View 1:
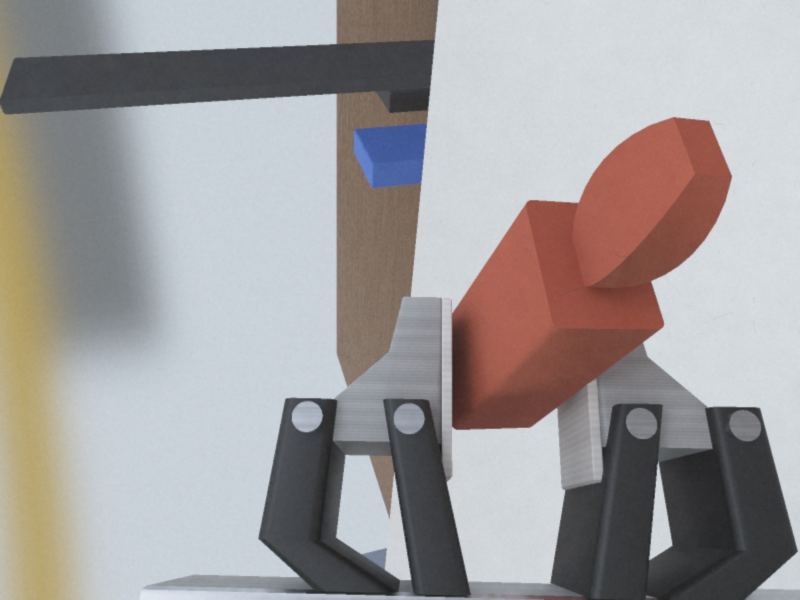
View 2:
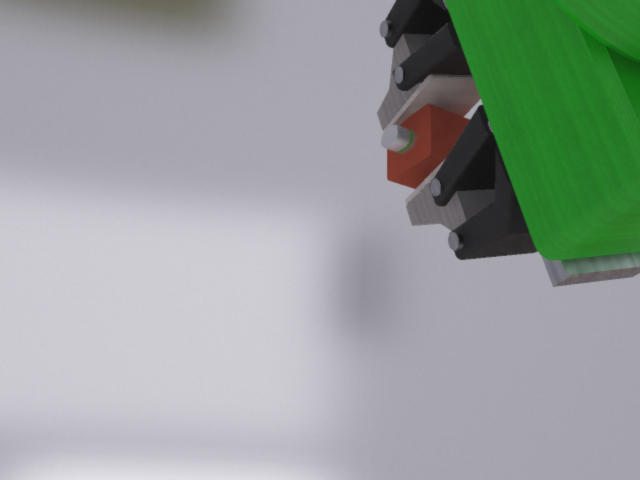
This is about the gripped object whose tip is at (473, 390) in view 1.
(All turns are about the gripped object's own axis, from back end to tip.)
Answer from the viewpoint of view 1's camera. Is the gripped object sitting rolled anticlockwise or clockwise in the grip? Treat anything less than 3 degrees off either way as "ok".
Anticlockwise
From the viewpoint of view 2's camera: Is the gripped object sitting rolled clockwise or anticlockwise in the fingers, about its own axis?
Clockwise
